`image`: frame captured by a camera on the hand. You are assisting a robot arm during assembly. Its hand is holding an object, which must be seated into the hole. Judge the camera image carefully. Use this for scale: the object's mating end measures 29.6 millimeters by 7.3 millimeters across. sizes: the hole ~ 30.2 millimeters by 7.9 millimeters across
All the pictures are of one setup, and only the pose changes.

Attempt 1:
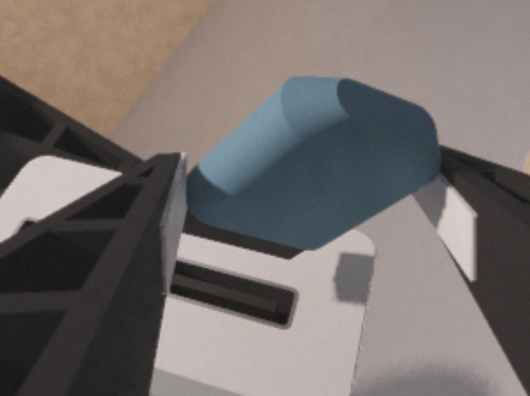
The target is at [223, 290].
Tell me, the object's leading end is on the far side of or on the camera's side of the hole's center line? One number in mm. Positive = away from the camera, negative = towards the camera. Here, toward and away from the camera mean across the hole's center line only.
+5
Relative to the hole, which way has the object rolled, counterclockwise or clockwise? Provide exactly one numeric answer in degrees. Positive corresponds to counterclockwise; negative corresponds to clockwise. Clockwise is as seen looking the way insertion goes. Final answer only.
+19
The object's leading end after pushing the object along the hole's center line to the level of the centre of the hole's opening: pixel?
[233, 266]

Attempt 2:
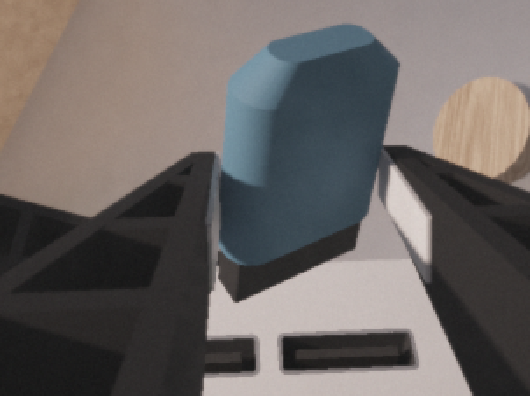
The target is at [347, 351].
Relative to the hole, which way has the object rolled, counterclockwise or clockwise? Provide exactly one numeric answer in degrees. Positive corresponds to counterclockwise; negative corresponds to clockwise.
+30
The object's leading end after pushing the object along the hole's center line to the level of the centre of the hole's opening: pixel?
[286, 343]

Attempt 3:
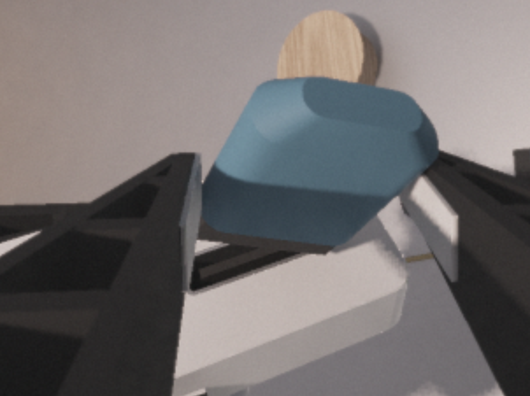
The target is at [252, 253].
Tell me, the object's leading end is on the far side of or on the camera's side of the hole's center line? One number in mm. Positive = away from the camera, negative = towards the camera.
+1
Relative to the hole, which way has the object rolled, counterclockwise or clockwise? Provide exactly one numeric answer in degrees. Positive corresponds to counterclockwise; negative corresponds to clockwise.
-19
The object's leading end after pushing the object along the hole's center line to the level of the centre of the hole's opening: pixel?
[261, 249]

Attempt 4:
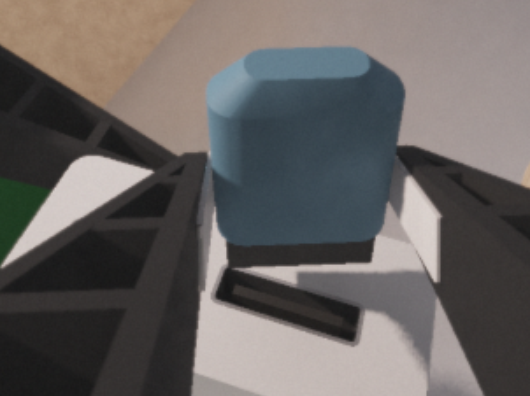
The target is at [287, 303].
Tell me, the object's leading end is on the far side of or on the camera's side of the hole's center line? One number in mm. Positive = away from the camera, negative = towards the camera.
+6
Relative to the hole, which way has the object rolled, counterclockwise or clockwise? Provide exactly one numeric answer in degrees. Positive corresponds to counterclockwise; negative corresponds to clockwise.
+19
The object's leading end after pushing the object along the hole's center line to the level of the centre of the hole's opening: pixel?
[294, 278]

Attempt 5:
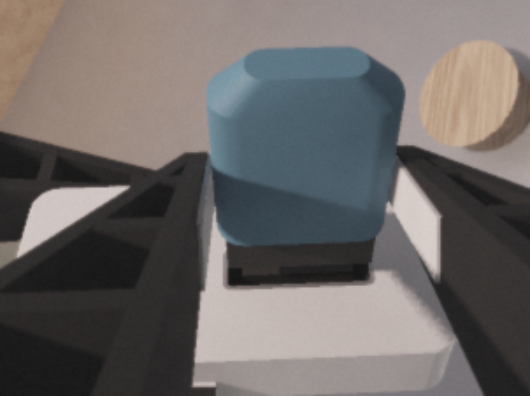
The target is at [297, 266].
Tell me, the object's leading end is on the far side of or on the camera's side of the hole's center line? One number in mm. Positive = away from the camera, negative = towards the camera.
0
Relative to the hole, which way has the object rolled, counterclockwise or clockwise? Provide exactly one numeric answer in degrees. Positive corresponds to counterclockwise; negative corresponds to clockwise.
0
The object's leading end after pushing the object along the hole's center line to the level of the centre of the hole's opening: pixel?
[297, 266]

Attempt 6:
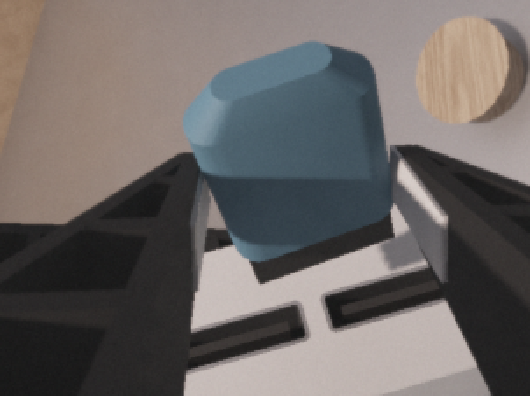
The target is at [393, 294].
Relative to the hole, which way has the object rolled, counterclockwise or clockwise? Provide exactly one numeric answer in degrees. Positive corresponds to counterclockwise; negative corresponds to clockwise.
+2
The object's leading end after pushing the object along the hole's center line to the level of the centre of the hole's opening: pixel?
[329, 297]

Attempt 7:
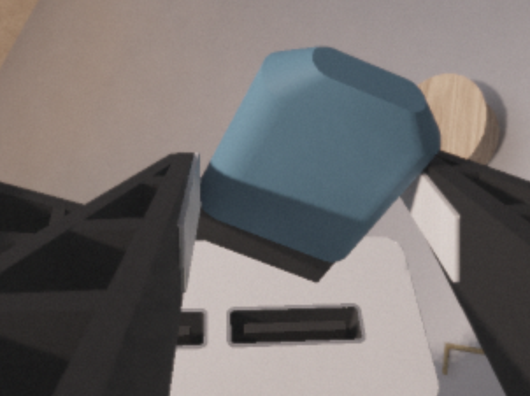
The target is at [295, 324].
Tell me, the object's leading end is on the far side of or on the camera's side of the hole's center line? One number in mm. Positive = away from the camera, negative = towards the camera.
0
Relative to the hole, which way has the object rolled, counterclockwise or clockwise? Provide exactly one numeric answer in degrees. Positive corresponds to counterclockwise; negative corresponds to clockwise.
-13
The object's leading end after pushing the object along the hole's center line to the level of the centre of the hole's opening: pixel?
[250, 316]
